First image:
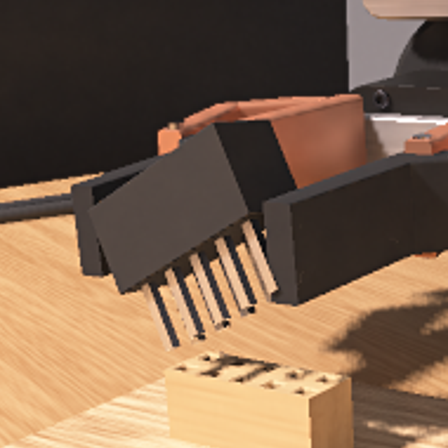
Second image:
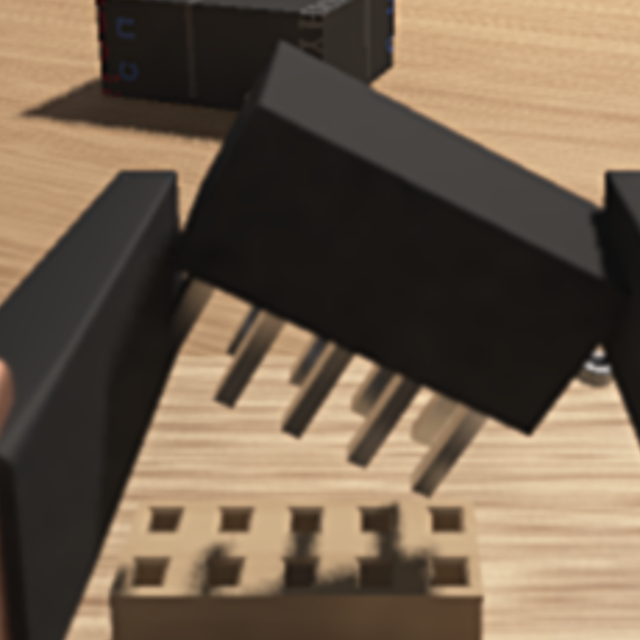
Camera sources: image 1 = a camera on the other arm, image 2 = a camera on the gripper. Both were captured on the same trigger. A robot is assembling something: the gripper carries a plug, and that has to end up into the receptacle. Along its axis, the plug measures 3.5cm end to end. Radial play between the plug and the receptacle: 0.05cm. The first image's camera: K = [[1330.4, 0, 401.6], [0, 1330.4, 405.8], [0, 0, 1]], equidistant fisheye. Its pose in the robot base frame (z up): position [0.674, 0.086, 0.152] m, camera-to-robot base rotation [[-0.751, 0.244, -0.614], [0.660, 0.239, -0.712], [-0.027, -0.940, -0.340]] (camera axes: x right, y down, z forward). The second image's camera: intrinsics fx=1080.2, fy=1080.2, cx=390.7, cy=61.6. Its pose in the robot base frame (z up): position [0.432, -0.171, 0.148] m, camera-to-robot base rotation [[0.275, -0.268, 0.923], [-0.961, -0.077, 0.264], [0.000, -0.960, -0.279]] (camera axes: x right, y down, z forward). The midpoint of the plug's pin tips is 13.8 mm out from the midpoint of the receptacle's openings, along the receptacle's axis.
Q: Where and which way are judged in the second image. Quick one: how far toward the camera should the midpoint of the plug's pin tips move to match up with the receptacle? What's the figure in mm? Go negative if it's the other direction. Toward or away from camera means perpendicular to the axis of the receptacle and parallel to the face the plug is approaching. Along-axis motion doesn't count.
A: +6
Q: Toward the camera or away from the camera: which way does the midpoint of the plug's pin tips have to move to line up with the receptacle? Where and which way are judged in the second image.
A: toward
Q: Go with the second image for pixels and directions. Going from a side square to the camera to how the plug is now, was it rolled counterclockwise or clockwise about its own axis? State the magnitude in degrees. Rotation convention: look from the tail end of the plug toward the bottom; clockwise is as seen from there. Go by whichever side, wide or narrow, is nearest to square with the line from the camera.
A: counterclockwise, 16°
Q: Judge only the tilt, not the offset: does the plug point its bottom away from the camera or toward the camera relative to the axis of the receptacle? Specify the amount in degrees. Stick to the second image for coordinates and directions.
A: away, 9°
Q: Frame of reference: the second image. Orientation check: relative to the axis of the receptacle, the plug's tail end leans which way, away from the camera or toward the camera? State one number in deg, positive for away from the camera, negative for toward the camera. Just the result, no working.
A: -9
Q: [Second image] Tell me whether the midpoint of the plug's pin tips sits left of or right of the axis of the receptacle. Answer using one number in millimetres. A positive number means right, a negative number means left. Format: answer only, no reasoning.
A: 0
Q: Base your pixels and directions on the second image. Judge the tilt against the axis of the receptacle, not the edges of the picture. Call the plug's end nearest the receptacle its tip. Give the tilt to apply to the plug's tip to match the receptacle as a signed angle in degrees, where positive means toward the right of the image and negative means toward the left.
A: +28°
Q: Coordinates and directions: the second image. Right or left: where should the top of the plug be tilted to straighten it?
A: left
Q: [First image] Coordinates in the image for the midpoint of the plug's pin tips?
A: [236, 317]
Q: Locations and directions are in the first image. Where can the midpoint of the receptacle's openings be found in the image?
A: [255, 373]
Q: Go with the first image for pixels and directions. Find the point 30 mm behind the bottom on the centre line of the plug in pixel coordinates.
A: [183, 184]
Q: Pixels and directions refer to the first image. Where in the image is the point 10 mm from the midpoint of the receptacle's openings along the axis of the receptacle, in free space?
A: [252, 327]
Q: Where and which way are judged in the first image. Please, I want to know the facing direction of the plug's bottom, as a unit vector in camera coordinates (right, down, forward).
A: [0.38, 0.92, -0.03]
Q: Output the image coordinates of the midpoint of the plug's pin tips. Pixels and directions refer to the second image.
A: [294, 403]
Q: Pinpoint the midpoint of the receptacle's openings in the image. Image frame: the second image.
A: [301, 544]
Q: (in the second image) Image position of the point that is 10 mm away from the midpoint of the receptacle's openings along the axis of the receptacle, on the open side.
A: [299, 466]
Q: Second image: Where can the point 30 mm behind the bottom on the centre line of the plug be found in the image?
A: [428, 196]
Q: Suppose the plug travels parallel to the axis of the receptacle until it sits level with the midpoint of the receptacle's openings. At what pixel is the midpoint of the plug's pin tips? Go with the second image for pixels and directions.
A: [297, 508]
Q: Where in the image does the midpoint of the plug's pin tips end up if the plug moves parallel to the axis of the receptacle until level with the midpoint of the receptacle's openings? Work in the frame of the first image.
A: [240, 382]
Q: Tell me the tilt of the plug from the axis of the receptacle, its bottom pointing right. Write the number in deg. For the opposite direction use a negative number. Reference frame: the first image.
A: +18
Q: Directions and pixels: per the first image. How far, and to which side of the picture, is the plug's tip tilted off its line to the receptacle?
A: 18° to the right
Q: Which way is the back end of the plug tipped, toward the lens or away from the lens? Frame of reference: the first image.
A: Away from the lens
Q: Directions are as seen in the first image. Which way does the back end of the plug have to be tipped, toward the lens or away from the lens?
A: Toward the lens
